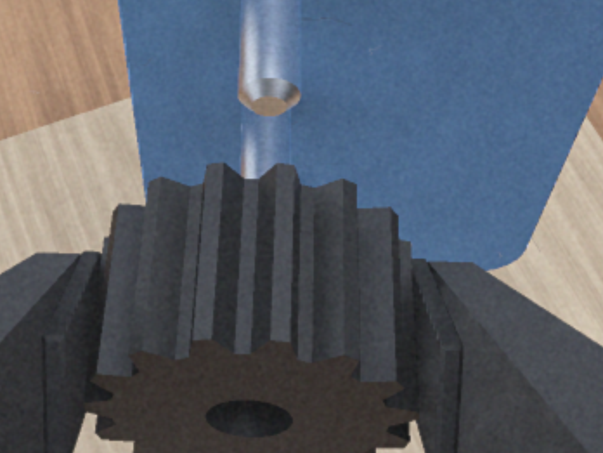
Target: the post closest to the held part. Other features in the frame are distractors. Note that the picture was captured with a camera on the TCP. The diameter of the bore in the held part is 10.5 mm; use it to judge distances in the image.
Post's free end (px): (269, 106)
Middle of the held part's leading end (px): (256, 252)
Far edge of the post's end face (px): (268, 116)
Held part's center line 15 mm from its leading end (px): (252, 355)
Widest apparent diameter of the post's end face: 36 px
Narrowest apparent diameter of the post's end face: 20 px
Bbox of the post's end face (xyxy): [251, 96, 287, 116]
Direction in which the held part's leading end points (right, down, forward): [0.05, -0.79, 0.61]
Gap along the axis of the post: 28.8 mm
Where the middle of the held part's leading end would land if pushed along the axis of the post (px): (260, 73)
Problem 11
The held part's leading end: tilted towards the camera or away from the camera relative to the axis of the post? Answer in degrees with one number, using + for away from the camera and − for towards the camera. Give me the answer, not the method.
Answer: 6
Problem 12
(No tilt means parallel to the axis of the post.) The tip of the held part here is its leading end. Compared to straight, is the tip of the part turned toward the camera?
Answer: No
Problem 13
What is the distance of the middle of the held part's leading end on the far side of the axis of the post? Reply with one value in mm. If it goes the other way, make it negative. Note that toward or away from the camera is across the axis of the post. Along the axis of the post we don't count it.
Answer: -8.8
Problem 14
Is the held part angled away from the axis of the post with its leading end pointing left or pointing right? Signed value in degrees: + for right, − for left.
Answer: 1
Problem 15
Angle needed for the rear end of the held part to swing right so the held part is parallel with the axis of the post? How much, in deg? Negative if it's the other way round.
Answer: 1
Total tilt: 6°
